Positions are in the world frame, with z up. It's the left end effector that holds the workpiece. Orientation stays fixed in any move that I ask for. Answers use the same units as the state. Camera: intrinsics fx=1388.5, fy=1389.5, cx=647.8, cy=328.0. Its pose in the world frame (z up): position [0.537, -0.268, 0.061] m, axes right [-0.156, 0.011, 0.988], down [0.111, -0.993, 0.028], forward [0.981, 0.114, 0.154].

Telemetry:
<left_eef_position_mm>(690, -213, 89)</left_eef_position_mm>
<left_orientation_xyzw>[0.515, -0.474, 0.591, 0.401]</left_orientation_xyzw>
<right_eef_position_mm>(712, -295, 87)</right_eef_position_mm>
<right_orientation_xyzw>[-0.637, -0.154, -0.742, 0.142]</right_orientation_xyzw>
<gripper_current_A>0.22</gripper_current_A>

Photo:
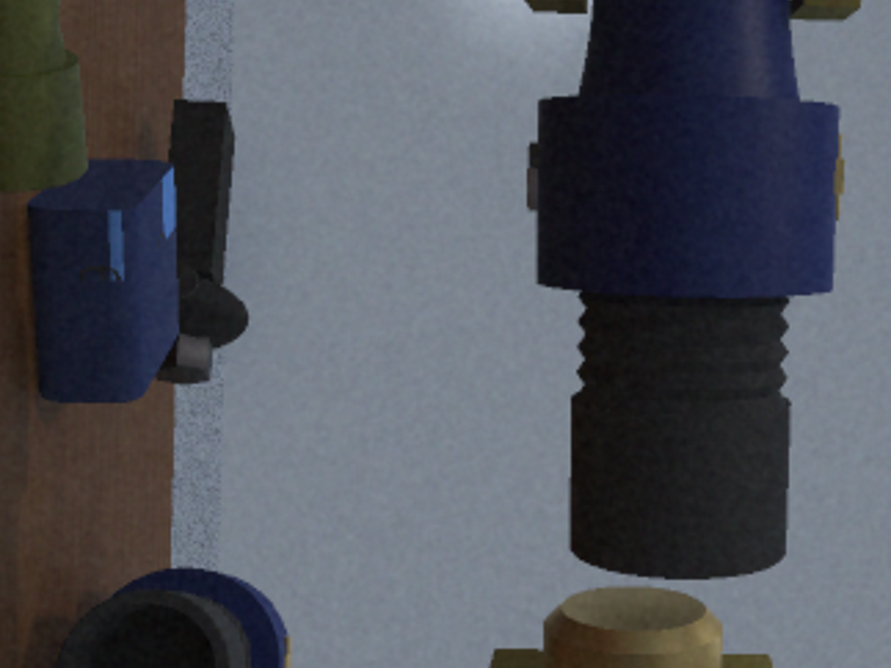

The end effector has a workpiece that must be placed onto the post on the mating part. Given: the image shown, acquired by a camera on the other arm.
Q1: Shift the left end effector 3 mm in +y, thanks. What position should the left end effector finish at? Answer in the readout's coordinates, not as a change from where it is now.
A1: (690, -210, 89)

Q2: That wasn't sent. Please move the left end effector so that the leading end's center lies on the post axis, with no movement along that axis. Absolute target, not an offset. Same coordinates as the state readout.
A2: (687, -214, 83)

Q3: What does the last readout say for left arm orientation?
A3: [0.515, -0.474, 0.591, 0.401]
